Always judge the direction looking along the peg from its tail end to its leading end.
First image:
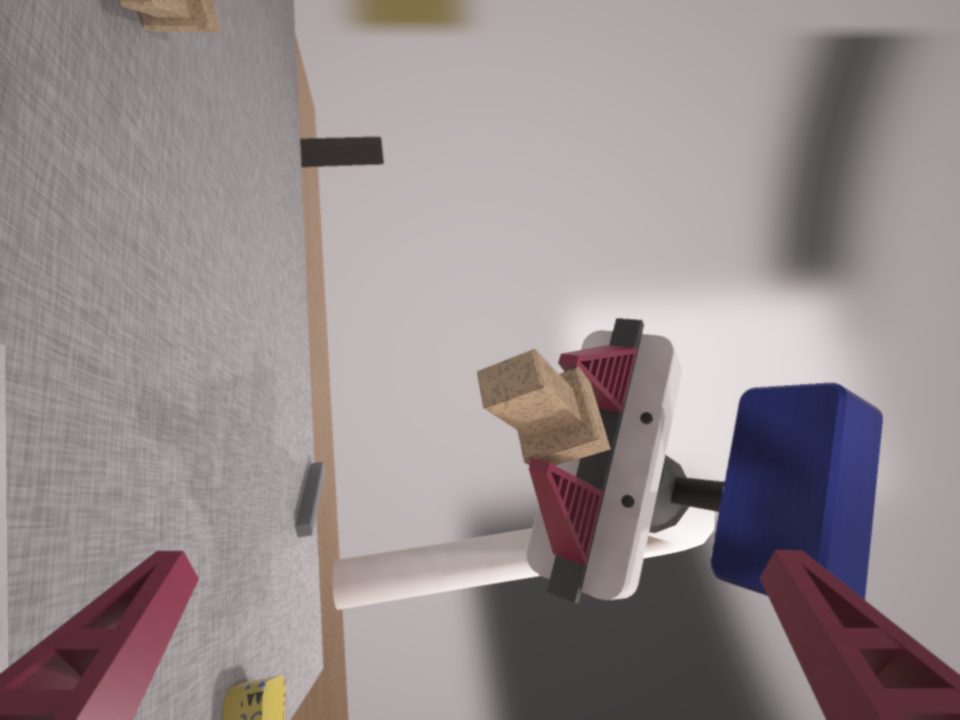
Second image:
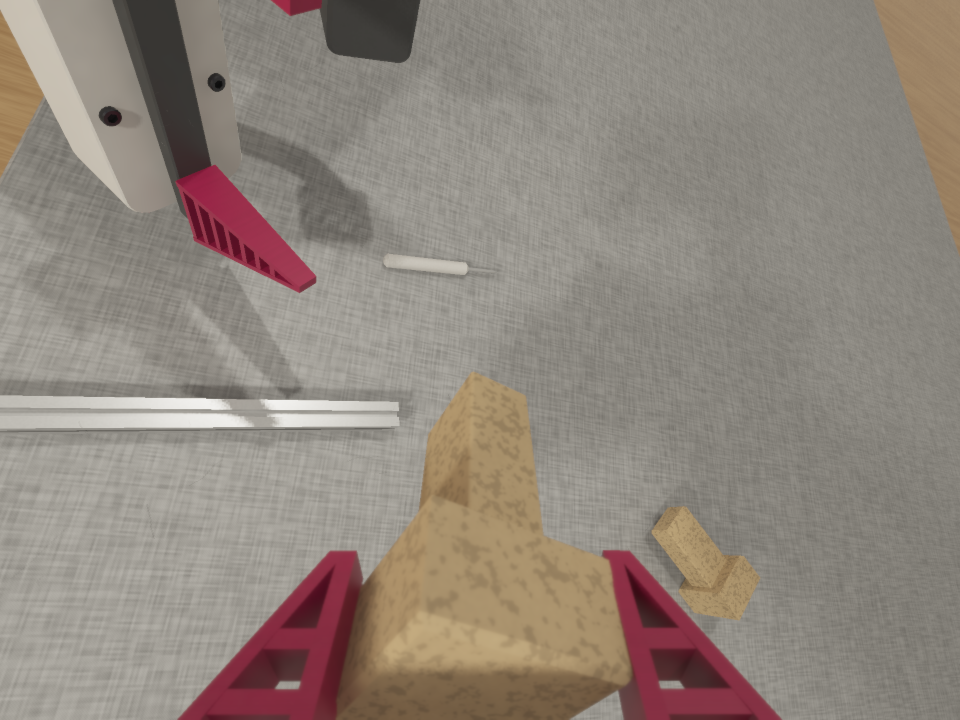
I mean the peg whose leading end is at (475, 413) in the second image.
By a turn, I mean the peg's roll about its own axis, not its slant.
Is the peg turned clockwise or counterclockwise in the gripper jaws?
Clockwise
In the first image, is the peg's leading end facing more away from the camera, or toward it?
Toward
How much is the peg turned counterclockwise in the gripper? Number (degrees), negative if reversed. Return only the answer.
-30
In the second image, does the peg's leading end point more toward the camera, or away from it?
Away
